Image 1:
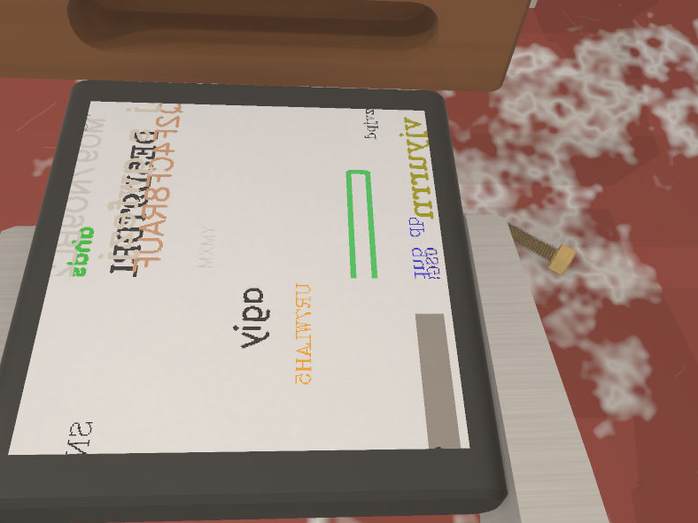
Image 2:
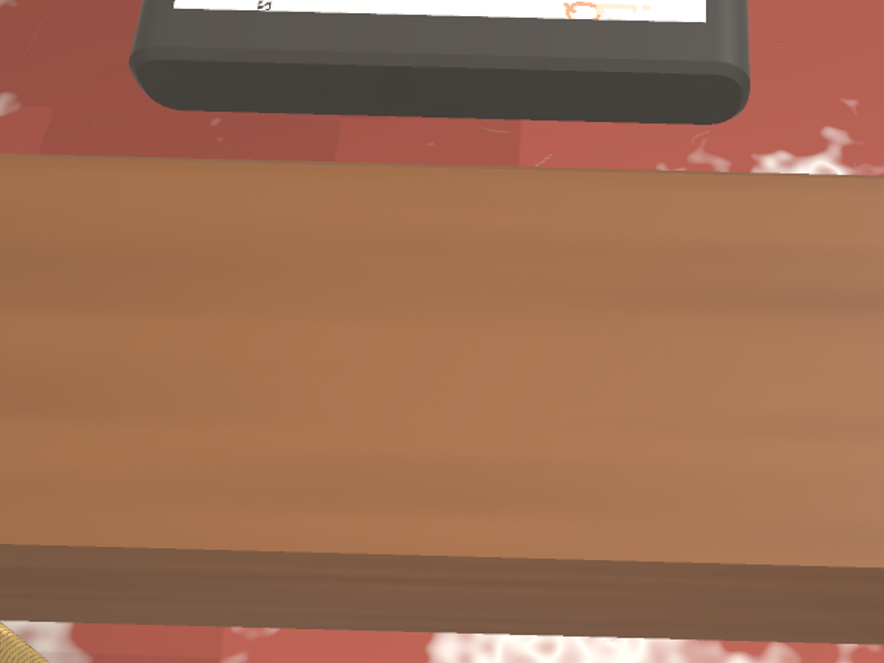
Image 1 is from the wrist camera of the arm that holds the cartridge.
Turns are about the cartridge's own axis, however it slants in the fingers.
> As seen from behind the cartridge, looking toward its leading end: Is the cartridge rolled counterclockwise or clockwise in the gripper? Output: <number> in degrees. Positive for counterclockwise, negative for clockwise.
-4
